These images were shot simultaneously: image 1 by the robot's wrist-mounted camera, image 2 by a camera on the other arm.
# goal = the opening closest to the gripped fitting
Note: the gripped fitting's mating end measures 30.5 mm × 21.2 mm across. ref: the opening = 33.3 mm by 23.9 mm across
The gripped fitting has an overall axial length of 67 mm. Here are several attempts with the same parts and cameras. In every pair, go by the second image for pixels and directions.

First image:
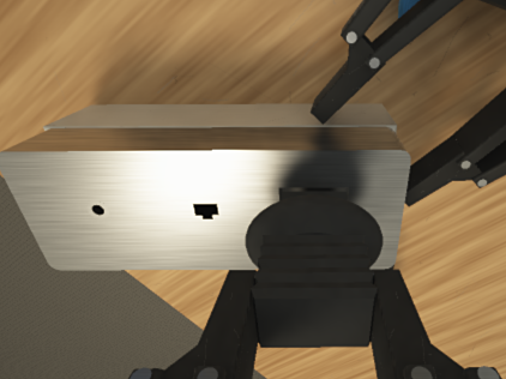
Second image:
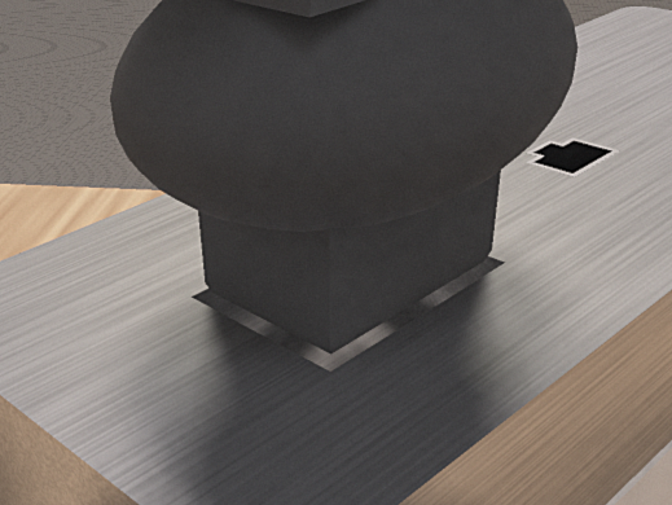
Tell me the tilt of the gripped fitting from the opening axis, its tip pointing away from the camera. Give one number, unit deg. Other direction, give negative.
0
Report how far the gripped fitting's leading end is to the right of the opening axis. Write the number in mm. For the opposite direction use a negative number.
0.0
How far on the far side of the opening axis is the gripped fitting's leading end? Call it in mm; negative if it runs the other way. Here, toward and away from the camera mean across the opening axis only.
0.0
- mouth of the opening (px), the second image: (350, 279)
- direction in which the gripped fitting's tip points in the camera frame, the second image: [0.04, 0.81, 0.59]

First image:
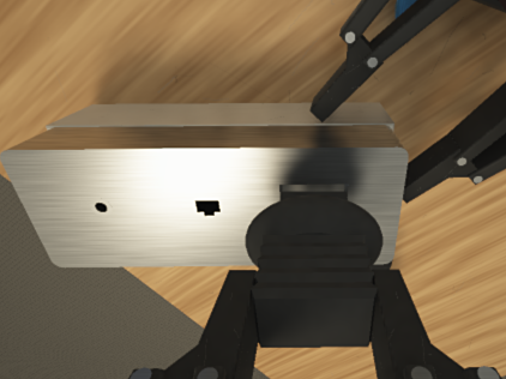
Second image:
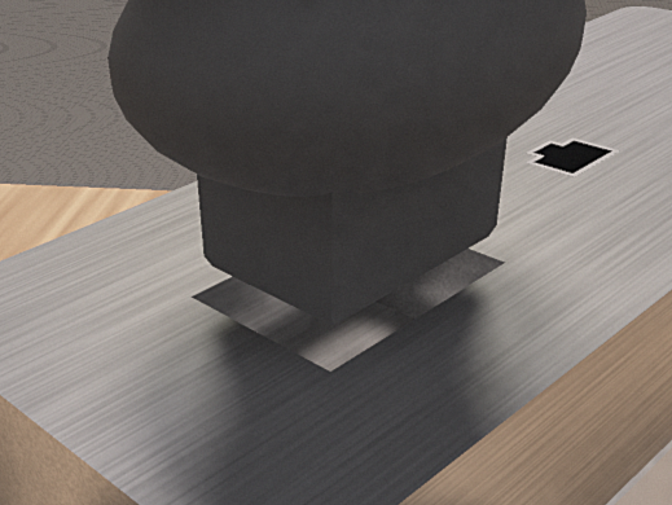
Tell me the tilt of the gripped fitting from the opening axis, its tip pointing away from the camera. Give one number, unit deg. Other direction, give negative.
0
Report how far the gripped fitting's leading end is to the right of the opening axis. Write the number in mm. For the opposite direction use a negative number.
0.2
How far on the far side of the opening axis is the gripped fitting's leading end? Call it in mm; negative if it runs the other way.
-0.2
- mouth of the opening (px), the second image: (350, 279)
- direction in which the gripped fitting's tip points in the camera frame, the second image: [0.03, 0.81, 0.58]

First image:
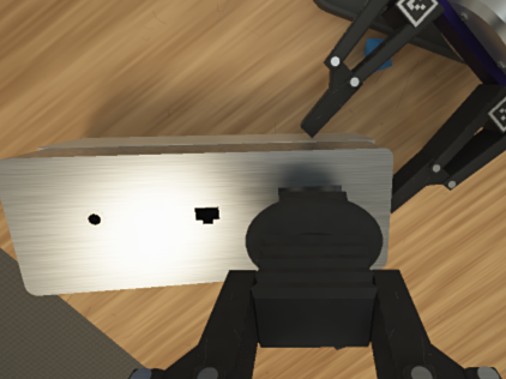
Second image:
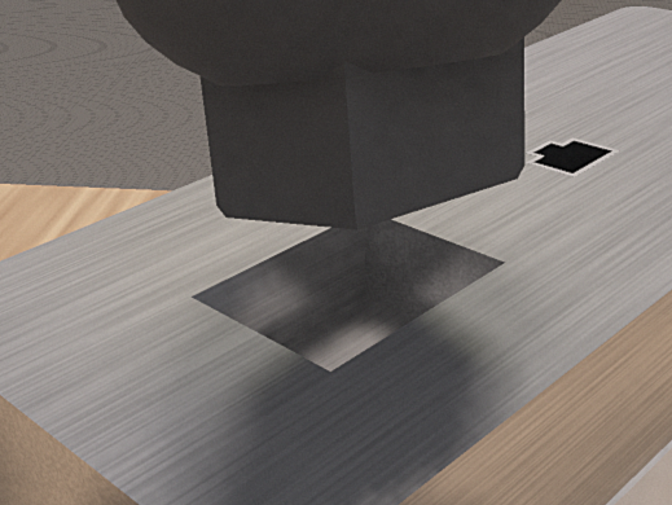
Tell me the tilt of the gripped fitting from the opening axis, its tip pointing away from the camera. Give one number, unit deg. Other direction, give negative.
-15
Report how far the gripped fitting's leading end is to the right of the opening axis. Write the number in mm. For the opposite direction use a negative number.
2.7
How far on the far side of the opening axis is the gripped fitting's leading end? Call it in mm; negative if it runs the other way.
-2.3
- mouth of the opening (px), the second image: (350, 279)
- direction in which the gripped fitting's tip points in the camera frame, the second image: [0.10, 0.93, 0.35]

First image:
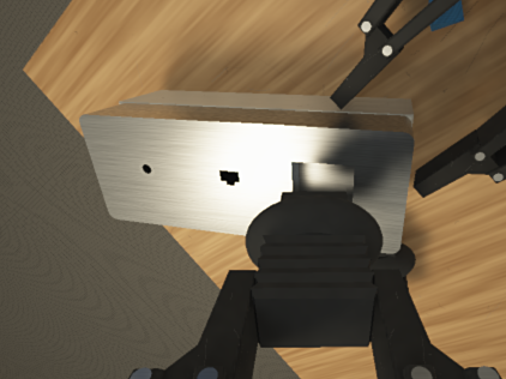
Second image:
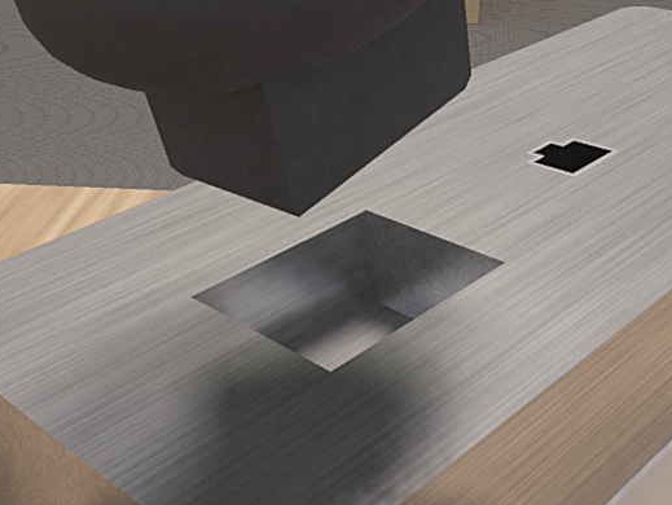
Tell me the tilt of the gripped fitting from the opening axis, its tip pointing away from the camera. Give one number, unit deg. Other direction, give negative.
8
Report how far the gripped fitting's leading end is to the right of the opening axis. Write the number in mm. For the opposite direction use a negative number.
-3.5
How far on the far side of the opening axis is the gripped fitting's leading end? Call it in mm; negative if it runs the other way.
3.7
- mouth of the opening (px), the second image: (350, 279)
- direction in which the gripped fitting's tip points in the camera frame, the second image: [0.23, 0.71, 0.67]
